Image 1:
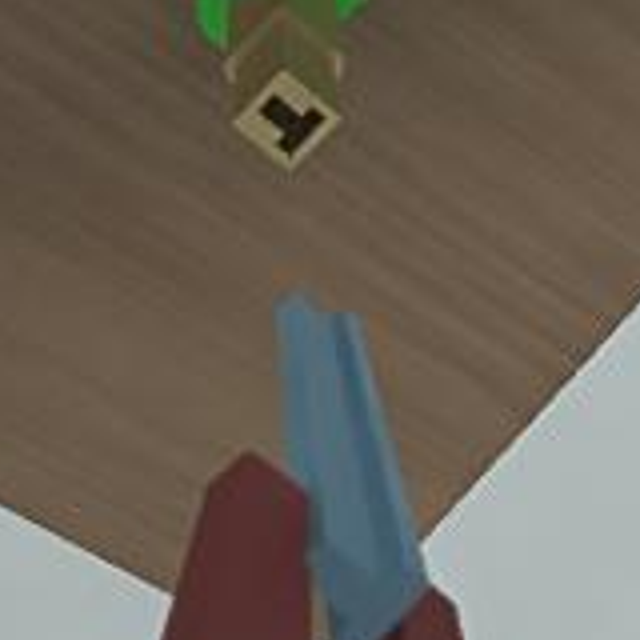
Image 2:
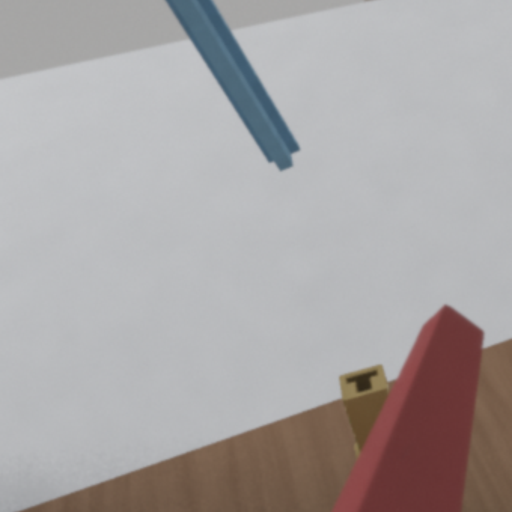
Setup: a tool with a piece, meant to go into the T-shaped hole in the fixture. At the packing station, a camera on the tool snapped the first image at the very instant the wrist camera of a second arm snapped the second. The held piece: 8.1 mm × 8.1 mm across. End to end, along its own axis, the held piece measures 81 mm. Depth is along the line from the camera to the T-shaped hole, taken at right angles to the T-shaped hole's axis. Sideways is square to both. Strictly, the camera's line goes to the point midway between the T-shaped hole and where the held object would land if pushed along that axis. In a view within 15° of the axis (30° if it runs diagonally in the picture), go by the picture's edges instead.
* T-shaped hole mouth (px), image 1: (286, 121)
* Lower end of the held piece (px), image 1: (310, 322)
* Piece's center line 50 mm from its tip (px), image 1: (330, 454)
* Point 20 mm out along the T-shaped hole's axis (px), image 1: (288, 171)
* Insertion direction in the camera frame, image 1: [-0.07, -0.48, 0.88]
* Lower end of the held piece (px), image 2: (285, 160)
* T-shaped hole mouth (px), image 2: (362, 381)
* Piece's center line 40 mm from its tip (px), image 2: (193, 11)
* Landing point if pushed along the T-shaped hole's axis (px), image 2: (356, 381)
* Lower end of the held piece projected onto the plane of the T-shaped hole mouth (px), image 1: (299, 117)
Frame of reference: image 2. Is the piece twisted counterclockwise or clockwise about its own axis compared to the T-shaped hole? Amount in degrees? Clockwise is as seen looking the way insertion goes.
Clockwise, 1 deg
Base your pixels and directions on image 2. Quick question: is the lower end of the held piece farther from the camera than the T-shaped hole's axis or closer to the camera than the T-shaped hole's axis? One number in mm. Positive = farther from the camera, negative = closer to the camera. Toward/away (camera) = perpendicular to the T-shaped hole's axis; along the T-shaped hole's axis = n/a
+1.2
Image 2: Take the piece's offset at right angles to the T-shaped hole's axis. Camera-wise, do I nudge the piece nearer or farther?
nearer
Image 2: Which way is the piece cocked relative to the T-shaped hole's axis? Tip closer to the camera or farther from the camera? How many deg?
Farther, 9 deg
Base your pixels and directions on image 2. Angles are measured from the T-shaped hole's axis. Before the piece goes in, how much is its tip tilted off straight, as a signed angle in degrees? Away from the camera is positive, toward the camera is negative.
+9°
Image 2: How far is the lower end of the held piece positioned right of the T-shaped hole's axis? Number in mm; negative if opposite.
-1.7
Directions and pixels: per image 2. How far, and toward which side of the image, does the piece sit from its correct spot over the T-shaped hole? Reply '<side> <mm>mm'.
left 1.7mm
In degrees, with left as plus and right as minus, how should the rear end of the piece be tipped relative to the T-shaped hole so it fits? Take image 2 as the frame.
-12°
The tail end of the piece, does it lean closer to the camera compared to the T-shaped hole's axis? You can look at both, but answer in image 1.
Yes
